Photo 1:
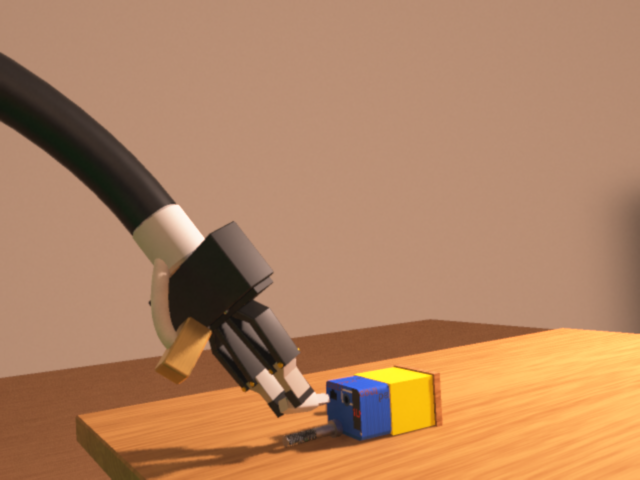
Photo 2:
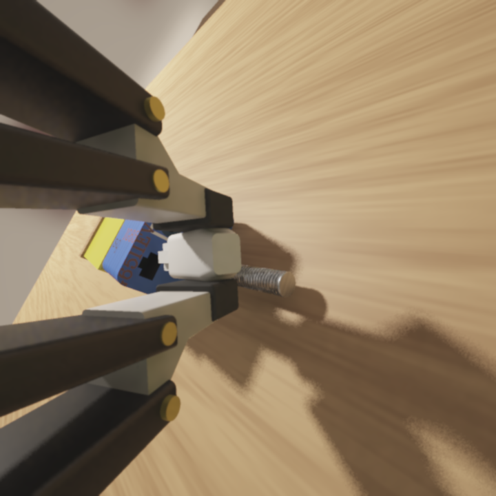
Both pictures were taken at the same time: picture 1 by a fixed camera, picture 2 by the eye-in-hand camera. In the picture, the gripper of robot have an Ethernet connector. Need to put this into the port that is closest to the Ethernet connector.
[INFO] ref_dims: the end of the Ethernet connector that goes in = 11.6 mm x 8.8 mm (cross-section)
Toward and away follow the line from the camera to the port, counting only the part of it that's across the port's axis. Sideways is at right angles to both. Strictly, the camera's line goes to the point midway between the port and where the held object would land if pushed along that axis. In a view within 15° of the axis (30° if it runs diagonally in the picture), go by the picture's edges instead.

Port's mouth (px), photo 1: [333, 395]
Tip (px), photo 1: [325, 400]
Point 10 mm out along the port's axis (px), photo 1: [324, 397]
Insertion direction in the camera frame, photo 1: [0.86, -0.03, 0.51]
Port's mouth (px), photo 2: [151, 266]
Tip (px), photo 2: [170, 256]
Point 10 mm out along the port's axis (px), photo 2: [159, 270]
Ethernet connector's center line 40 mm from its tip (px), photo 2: [216, 254]
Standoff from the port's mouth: 13.2 mm
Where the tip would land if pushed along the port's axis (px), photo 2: [159, 252]
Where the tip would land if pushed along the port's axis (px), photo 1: [337, 397]
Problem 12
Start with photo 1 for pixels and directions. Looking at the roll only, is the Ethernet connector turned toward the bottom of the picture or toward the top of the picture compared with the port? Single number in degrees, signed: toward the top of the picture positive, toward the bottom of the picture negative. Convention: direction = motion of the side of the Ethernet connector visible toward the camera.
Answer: 27
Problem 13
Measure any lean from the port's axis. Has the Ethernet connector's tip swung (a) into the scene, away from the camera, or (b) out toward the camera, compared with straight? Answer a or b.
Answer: a
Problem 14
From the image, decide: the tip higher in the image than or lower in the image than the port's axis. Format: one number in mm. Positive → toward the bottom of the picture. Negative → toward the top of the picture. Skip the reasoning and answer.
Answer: 2.6
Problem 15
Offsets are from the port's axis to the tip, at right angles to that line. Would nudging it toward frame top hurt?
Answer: No
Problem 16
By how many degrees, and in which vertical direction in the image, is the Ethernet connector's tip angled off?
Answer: 3° down
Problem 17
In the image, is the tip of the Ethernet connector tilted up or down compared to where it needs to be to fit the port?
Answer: down
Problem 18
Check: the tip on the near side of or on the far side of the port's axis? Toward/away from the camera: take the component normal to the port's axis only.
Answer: Near side
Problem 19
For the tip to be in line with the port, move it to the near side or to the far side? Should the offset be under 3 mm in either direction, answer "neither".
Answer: Far side
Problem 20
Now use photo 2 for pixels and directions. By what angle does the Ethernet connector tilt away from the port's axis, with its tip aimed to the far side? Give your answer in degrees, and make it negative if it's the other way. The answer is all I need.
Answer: 6
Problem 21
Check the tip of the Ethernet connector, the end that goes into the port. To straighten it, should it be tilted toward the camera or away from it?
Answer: Toward the camera
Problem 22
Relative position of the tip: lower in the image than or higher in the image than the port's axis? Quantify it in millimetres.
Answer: Higher, 7.5 mm
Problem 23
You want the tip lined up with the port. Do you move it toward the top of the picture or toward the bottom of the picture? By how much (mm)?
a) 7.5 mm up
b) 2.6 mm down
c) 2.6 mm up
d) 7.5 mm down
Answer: d
